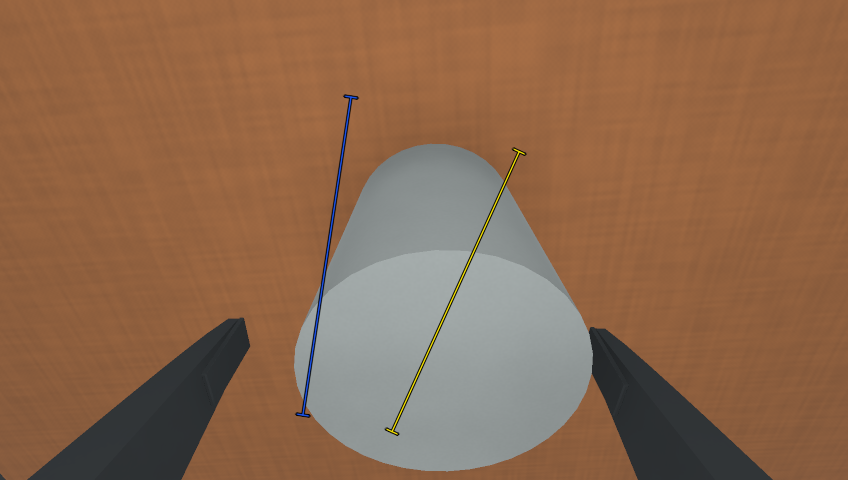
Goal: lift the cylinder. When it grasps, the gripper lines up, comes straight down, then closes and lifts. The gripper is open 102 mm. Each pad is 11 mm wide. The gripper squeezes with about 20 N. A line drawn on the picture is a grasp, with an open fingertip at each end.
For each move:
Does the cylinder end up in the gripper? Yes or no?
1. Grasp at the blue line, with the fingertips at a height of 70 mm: No
